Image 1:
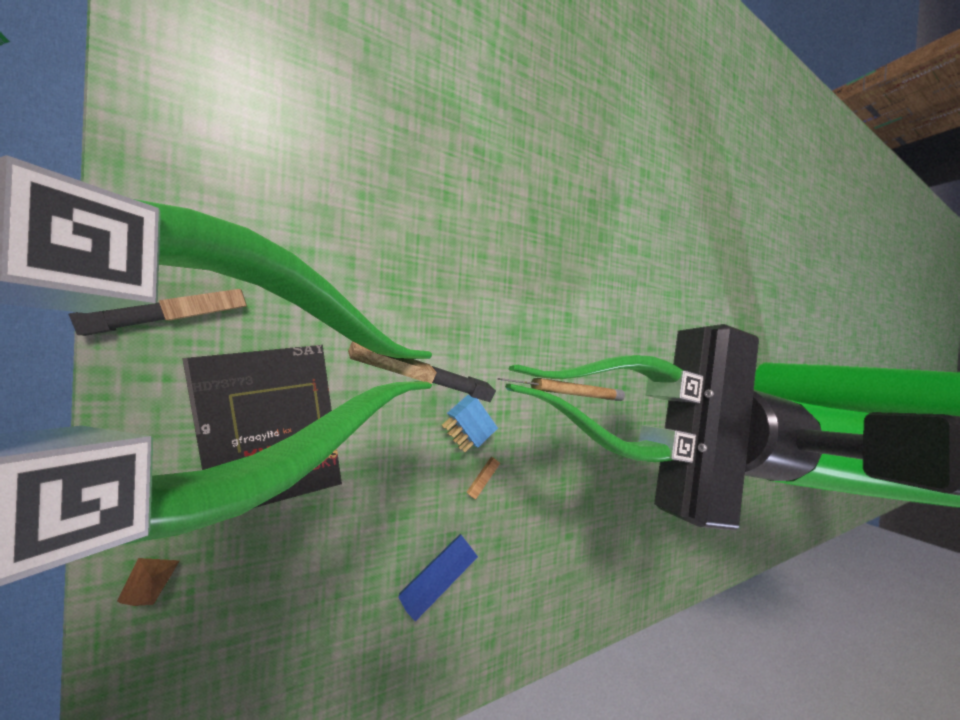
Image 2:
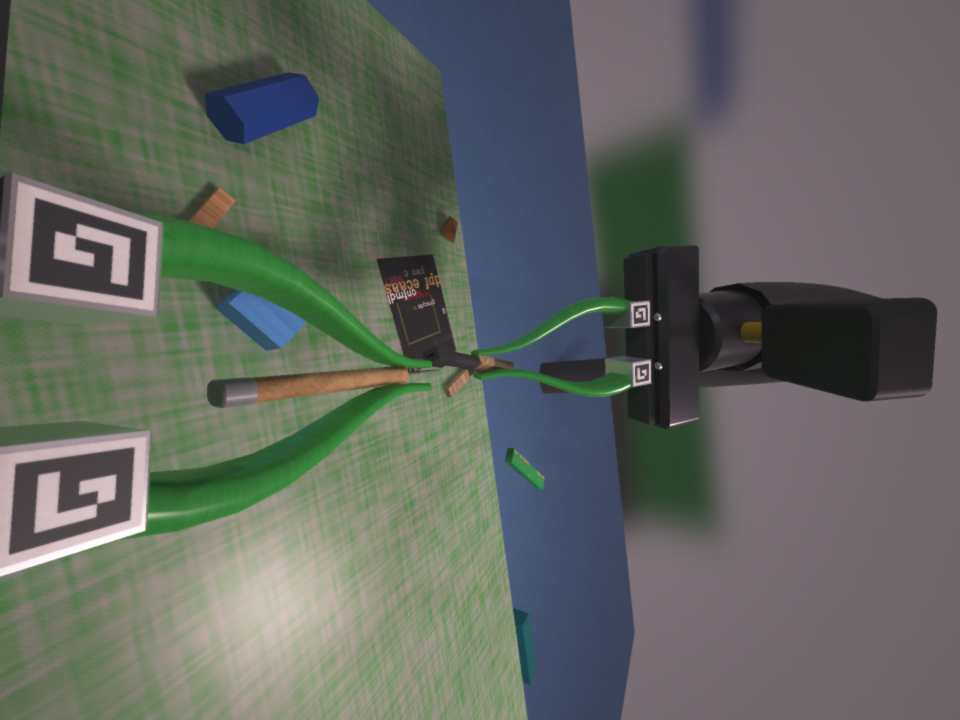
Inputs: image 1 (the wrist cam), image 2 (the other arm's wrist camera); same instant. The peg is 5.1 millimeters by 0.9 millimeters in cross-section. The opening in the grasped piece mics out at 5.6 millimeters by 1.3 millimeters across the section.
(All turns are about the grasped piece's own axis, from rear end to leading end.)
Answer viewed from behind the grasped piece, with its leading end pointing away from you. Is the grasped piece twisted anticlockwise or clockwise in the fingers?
clockwise
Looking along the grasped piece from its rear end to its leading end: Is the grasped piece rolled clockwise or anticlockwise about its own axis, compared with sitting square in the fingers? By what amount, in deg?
22.9° clockwise
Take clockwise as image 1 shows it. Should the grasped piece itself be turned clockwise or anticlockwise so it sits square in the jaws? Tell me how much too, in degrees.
22.9° anticlockwise
